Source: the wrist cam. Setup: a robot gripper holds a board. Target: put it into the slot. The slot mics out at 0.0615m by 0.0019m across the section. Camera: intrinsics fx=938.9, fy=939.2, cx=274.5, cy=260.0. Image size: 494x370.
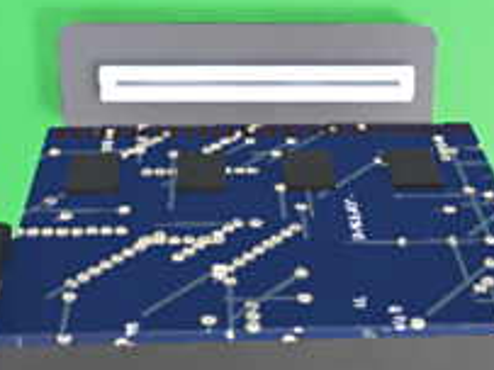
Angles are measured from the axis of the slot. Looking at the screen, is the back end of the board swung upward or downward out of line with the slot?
downward
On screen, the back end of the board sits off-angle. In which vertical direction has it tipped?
Down
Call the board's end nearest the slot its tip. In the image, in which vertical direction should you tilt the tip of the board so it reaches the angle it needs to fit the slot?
Down
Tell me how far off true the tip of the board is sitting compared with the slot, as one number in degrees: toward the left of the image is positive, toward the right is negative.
2°
